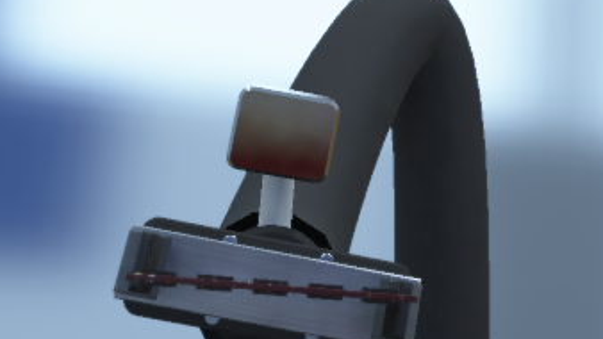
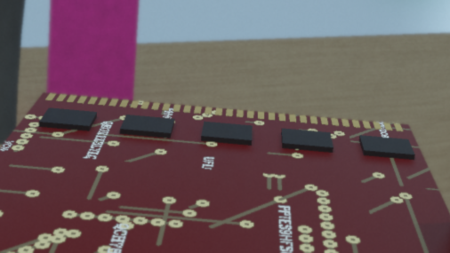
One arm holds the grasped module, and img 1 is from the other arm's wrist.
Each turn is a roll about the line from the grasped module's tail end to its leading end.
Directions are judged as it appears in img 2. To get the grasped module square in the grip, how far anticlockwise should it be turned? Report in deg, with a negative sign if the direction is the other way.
6
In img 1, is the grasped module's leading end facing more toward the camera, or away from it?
toward
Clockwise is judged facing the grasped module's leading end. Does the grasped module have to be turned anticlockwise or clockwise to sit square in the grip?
clockwise
